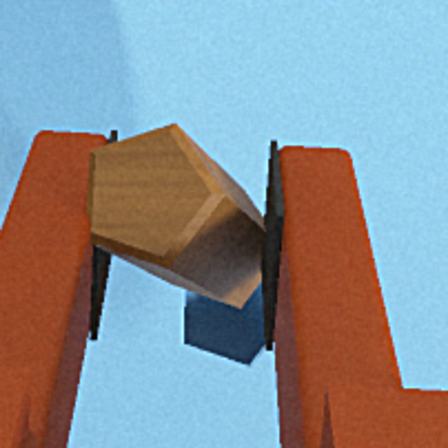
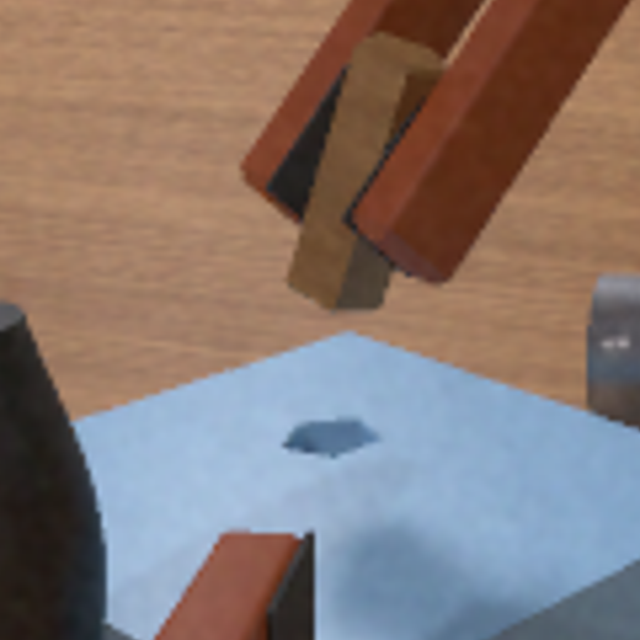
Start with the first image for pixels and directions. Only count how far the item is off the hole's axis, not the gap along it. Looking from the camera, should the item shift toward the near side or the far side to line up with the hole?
Far side

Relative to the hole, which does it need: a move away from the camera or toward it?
away

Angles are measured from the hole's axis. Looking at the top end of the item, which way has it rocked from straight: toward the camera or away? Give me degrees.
Toward the camera, 17°

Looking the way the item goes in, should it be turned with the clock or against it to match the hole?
Against it

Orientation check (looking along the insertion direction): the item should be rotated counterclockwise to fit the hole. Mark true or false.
True

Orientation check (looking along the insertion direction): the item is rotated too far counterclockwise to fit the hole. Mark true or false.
False

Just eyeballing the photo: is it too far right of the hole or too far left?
It's too far left.

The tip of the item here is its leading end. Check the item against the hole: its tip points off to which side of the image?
Right

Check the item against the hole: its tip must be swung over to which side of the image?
Left

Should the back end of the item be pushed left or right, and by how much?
Right, 13°
